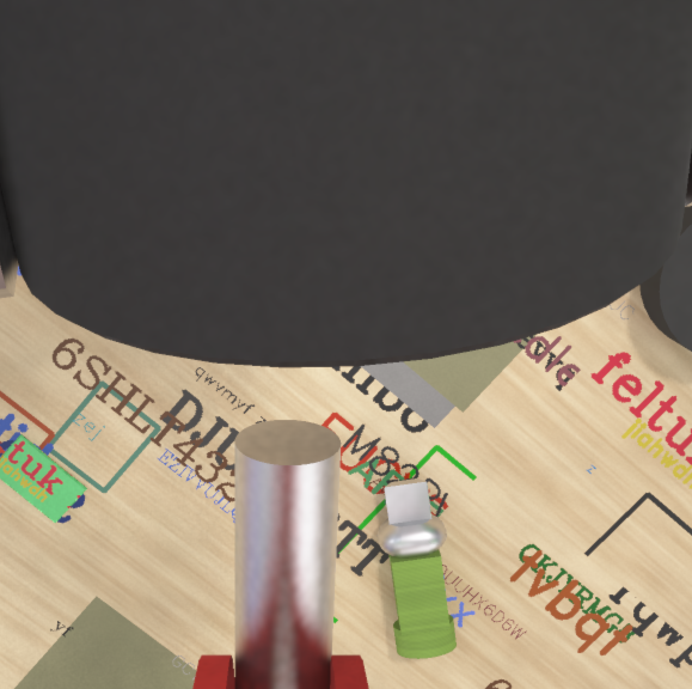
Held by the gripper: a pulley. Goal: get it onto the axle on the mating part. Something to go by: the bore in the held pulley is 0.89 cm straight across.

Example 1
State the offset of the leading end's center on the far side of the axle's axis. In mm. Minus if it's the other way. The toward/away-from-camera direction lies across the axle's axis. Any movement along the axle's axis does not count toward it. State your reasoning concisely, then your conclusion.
Leading end at (341, 221), axle at (287, 441)
Gap along the axis ≈ 16.4 mm
Pushed straight on, it lands at (333, 417)
Its miss has a component of 25.7 px to the far side
Scale that way ≈ 5.24 px/mm
Offset = 25.7 / 5.24 = 4.9 mm
Answer: 4.9

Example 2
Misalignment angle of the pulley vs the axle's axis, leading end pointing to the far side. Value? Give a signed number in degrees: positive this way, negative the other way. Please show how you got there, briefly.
If it were straight, the pulley would be seen about 78° from end-on
It's seen about 70° from end-on
Its rear end leans 78 - 70 = 8° to the near side, so its leading end points to the far side
Answer: 8
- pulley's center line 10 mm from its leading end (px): (334, 89)
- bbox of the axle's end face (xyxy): [235, 419, 340, 465]
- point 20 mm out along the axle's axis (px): (293, 184)
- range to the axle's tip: 7.4 cm
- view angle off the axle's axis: 65°
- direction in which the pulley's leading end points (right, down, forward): [0.08, 0.89, 0.45]
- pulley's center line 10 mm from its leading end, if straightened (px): (346, 86)
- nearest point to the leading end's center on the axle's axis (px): (292, 234)
